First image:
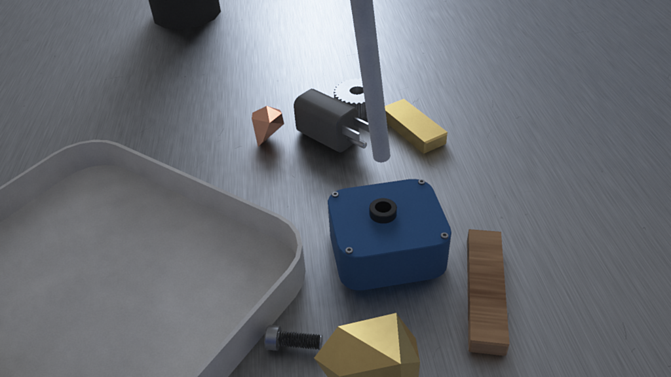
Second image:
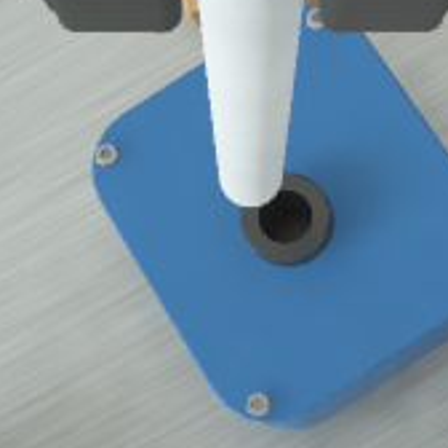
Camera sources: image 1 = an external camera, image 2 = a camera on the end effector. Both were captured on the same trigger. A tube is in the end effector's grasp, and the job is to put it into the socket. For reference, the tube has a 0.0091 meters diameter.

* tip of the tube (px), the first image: [381, 156]
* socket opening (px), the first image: [383, 206]
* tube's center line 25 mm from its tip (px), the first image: [377, 121]
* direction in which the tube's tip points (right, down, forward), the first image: [0.15, 0.64, 0.75]
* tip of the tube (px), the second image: [250, 175]
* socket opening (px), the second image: [285, 216]
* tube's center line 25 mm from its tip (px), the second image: [250, 141]
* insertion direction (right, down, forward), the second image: [0.17, 0.42, 0.89]
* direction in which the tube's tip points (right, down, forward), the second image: [0.00, 0.38, 0.92]
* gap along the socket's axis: 36.4 mm
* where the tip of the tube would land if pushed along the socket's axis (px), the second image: [286, 223]
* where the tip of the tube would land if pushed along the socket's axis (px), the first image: [381, 206]
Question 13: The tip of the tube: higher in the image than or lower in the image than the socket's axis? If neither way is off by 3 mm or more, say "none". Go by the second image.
none
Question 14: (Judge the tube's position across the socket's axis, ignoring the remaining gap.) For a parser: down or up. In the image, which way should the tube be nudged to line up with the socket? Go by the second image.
up
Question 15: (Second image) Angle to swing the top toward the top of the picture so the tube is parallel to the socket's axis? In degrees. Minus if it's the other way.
3
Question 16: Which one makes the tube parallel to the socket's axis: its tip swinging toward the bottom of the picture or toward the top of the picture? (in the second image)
down
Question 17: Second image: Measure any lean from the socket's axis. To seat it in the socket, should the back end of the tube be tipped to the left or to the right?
left
